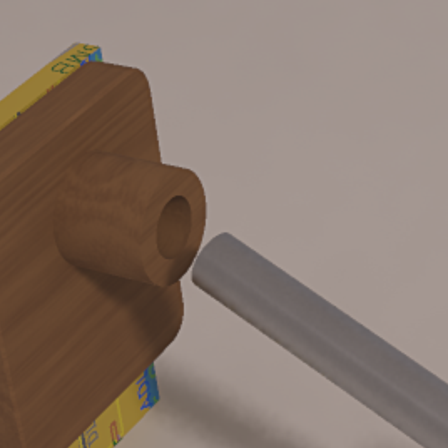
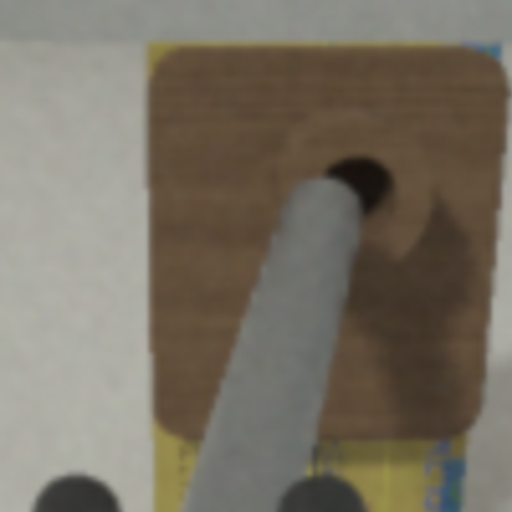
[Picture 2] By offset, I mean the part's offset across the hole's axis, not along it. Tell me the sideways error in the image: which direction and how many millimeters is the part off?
Left, 5.7 mm

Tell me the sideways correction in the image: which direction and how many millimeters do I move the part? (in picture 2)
Right, 5.7 mm

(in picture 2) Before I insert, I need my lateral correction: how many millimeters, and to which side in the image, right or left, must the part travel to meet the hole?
5.7 mm, right

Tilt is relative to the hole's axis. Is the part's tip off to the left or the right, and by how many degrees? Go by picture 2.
The right, 11°

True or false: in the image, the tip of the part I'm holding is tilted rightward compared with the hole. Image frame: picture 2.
True

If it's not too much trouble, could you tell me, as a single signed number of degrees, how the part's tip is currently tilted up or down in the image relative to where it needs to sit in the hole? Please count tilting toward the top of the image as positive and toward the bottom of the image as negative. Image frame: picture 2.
+16°

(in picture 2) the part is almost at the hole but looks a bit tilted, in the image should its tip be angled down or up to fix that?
its tip should be angled down.

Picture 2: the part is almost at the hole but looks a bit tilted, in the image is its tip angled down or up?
its tip is angled up.
